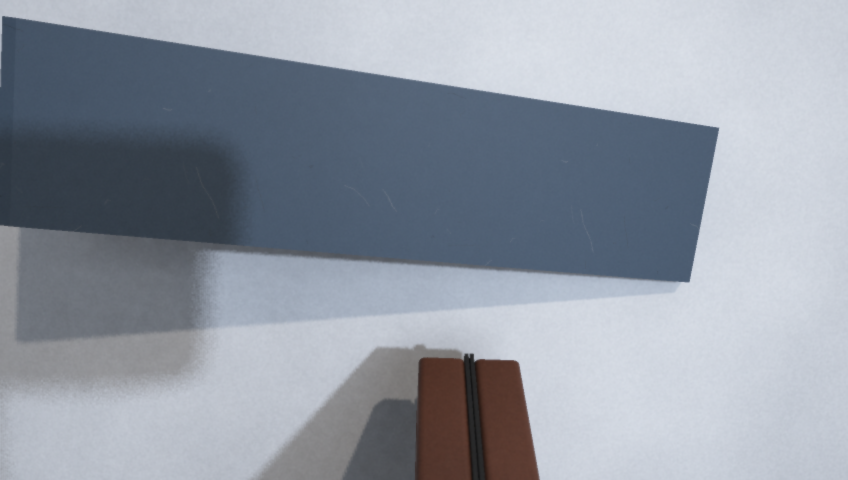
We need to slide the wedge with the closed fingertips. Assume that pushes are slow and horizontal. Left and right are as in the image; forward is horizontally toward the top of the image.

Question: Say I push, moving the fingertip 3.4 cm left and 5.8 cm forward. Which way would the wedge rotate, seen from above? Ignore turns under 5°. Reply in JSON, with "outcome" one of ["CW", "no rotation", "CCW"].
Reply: {"outcome": "CCW"}

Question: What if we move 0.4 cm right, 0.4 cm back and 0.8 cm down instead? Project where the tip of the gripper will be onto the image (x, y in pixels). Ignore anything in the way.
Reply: (481, 392)

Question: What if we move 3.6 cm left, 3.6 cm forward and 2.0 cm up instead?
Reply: (234, 211)

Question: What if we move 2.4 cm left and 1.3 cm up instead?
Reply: (326, 420)
